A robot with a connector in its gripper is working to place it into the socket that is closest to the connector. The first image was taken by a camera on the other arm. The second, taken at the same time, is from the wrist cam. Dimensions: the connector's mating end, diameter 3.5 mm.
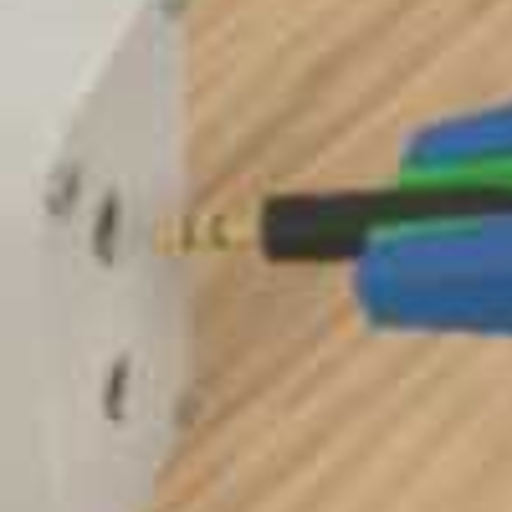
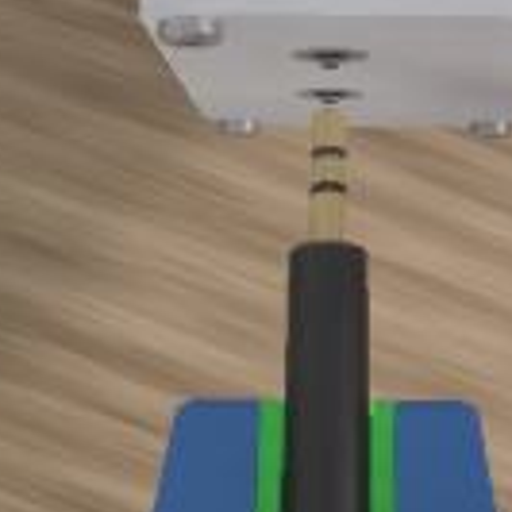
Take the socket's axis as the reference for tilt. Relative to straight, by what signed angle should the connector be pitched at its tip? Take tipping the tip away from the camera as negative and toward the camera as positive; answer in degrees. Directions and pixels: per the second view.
+17°
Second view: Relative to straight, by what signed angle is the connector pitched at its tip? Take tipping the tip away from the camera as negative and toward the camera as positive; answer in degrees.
-17°
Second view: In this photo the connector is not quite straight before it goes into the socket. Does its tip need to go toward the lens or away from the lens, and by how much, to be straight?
Toward the lens, 17°
